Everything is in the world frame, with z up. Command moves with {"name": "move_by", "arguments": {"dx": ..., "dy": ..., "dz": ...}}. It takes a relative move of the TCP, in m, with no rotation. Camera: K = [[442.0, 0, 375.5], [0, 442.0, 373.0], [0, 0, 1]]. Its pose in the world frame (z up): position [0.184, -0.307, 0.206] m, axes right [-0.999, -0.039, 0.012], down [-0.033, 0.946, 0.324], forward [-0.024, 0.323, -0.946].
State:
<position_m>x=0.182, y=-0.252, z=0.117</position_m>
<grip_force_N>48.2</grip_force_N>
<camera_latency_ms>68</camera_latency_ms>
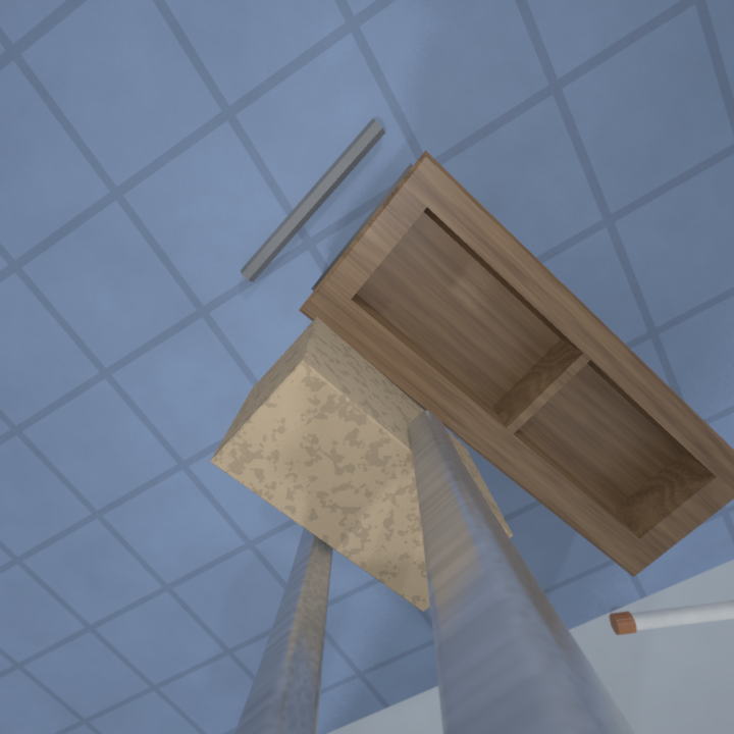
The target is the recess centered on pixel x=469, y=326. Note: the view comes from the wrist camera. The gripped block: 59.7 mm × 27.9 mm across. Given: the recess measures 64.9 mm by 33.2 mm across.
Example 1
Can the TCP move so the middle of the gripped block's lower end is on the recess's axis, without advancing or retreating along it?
{"name": "move_by", "arguments": {"dx": -0.031, "dy": -0.026, "dz": 0.000}}

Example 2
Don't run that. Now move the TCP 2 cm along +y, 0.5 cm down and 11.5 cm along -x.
{"name": "move_by", "arguments": {"dx": -0.115, "dy": 0.020, "dz": -0.005}}
